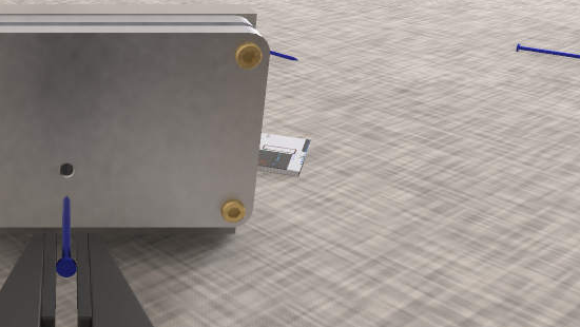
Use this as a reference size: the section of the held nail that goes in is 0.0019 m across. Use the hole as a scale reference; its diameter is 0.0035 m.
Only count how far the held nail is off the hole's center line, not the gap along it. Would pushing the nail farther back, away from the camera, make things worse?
No
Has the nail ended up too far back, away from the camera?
No
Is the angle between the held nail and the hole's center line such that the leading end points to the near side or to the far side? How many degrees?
0 degrees
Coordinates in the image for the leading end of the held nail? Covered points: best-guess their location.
(66, 196)
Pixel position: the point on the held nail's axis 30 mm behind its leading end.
(66, 259)
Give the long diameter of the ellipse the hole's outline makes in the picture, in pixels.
13 px
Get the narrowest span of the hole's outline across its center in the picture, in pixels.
12 px
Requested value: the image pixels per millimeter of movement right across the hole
3.8
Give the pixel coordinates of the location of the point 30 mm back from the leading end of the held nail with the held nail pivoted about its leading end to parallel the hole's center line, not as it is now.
(66, 259)
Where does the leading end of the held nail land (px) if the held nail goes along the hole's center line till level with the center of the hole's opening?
(66, 168)
